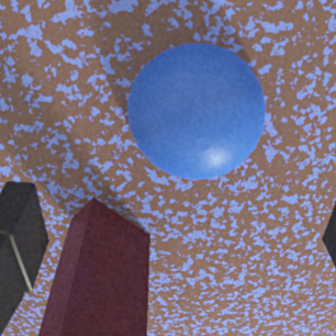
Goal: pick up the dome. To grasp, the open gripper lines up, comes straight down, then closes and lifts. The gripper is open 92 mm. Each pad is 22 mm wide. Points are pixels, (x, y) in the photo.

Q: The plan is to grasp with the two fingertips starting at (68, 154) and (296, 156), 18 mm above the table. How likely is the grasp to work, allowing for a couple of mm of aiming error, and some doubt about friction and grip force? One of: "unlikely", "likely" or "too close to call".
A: too close to call
